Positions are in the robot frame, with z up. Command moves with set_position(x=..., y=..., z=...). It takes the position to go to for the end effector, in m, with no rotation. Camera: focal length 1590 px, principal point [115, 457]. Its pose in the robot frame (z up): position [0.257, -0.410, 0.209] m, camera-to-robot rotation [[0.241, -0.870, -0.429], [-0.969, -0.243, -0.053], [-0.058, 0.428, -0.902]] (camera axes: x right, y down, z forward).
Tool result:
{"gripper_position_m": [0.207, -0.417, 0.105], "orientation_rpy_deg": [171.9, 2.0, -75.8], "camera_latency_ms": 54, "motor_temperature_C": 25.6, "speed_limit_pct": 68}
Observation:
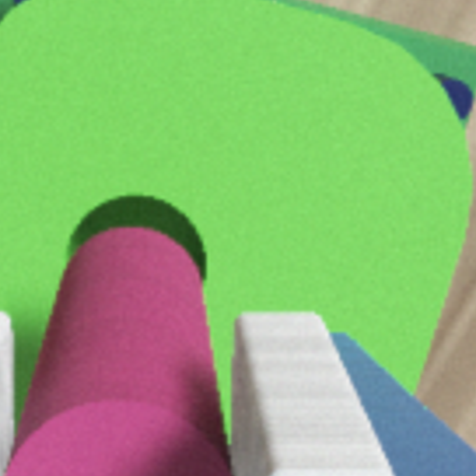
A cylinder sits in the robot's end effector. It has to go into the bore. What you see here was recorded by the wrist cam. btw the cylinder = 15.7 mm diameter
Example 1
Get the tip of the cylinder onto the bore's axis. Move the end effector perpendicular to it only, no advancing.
set_position(x=0.207, y=-0.417, z=0.105)
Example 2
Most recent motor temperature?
25.6 C
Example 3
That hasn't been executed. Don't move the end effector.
set_position(x=0.207, y=-0.417, z=0.105)
